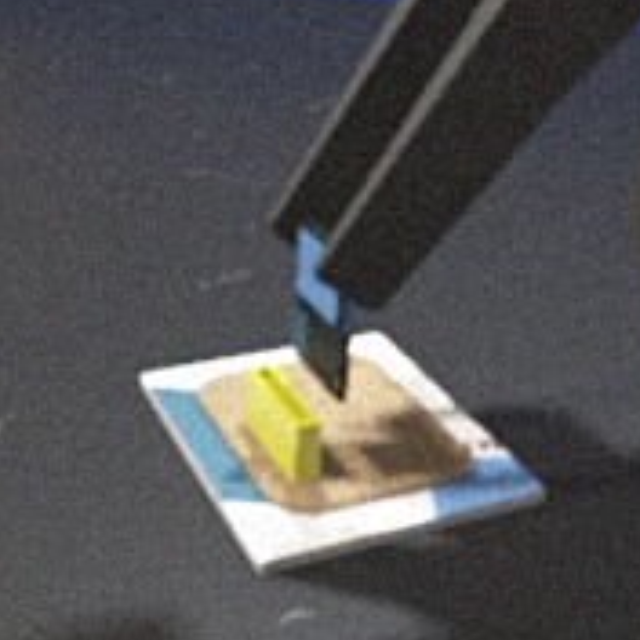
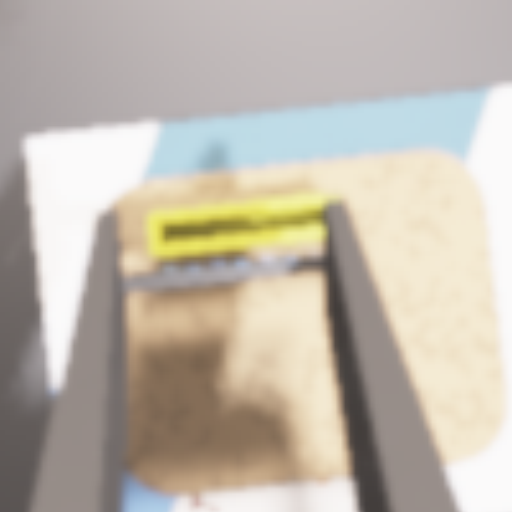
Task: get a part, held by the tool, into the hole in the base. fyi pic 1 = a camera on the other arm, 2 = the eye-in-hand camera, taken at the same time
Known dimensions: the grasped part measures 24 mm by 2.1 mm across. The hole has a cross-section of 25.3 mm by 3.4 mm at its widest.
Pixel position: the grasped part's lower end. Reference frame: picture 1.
[318, 376]
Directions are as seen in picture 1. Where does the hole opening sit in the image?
[283, 393]
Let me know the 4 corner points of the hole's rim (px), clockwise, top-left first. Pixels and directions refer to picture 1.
[254, 368], [268, 365], [314, 420], [299, 423]
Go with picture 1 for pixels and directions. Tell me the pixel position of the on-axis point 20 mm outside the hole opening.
[286, 309]
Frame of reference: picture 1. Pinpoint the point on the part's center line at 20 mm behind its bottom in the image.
[325, 291]
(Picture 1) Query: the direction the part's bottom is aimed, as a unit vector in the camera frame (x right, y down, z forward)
[-0.07, 0.94, 0.32]
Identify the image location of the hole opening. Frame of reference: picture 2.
[246, 224]
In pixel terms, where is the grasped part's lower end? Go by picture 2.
[222, 270]
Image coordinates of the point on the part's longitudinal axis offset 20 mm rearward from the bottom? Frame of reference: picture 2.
[223, 272]
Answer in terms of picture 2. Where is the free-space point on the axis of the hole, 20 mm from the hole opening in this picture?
[249, 216]
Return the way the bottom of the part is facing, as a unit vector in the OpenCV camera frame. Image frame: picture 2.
[-0.05, 0.00, 1.00]
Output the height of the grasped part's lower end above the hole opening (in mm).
4.9
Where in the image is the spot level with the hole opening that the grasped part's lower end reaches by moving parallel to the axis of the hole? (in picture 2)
[221, 270]
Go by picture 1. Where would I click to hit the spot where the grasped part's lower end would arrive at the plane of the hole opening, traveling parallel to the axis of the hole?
[317, 397]
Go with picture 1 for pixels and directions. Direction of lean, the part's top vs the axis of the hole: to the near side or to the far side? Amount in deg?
1° to the far side
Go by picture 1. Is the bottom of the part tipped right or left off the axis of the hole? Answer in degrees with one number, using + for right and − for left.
-2
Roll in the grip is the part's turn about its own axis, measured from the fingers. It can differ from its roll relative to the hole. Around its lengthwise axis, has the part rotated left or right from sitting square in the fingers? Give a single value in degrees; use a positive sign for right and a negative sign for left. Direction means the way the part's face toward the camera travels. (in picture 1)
3
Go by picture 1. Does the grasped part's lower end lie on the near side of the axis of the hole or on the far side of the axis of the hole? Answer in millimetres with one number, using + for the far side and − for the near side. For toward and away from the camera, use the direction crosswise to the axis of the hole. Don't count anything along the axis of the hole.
-1.1
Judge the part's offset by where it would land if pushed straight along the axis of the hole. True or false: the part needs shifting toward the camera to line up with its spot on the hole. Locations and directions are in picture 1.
False
